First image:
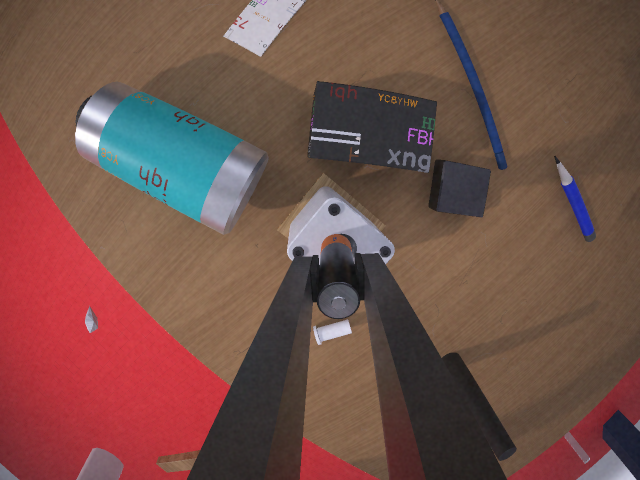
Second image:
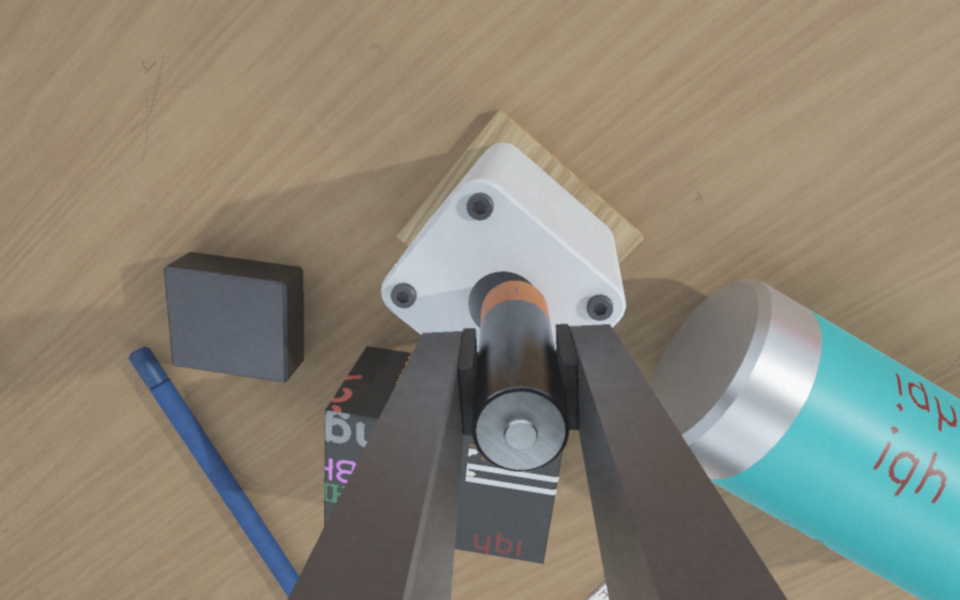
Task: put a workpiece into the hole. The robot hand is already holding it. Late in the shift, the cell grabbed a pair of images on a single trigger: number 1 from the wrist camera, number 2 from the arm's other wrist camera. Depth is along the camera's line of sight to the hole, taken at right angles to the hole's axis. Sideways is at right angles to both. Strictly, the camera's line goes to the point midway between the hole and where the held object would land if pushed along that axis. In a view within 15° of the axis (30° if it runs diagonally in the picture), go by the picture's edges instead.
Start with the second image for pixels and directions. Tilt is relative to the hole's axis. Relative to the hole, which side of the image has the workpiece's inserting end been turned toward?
Left
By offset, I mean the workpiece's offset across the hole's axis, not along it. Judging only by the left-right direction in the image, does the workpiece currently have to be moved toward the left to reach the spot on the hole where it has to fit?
Yes
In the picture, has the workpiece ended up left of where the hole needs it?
No
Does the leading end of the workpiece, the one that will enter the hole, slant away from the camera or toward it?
away
